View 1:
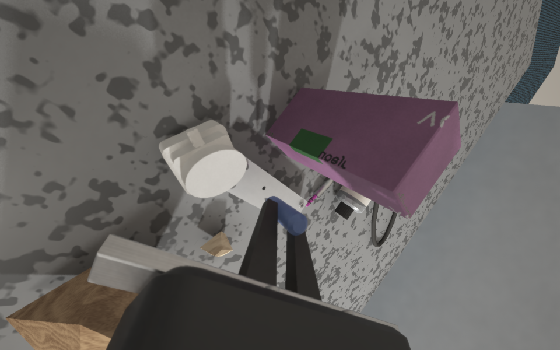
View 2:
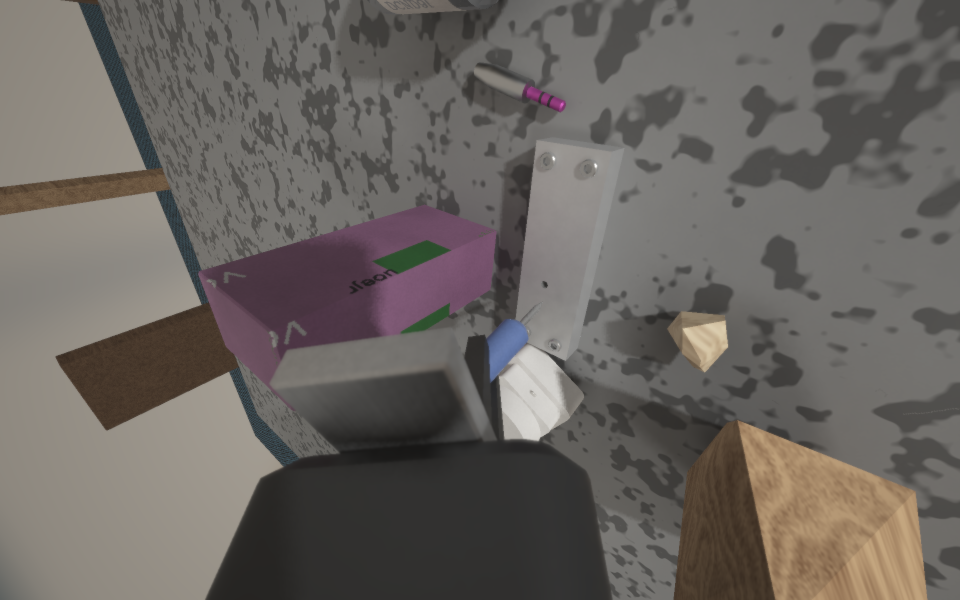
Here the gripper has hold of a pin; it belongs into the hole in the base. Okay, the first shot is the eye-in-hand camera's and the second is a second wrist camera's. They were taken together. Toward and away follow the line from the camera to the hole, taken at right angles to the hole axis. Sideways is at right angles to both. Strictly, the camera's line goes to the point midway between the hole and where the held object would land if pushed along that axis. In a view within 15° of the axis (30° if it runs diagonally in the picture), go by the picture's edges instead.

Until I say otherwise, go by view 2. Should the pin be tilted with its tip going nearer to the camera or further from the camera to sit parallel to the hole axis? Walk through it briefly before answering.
Tip at x=542, y=301
20 mm back along its center line: x=508, y=338
If it were straight, that would be at x=511, y=326
The difference has a component of 12.5 px further from the camera
At about 2.14 px/mm, that's 12.5 / 2.14 = 5.8 mm
Its rear end leans asin(5.8 / 20) = 17° that way, so its tip points nearer to the camera
=> Further

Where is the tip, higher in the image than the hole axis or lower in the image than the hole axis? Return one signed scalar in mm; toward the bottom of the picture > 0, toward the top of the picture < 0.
+4.7

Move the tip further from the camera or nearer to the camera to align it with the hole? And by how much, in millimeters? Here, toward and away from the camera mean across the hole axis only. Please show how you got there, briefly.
View 2: tip at x=542, y=301, hole at x=544, y=284
View 1: tip at x=264, y=198, hole at x=263, y=188
Let g be the gap along the axis, d the offset away from view 2's camera, and s the offset downward in view 2
s ≈ 4.7 mm
In view 2 it looks 4.1 mm out along the axis: 0.6 g + 0.8 d - 0.02 s = 4.1
In view 1 it looks 4.8 mm out along the axis: 0.64 g - 0.66 d - 0.4 s = 4.8
Solving: g = 8.9 mm, d = -1.5 mm
=> Further, 1.5 mm

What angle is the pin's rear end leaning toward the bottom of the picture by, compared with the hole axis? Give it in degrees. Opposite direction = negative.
+8

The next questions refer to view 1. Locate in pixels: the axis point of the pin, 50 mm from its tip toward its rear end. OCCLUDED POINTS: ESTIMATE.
x=296, y=223

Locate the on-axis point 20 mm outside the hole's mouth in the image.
x=278, y=200

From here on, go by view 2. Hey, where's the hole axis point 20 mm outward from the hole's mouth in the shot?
x=515, y=305

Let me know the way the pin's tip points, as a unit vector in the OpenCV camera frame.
[0.65, -0.61, 0.46]

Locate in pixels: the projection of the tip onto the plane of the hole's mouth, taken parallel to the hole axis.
x=554, y=292

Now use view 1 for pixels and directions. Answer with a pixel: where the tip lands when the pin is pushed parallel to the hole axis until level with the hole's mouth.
x=258, y=192
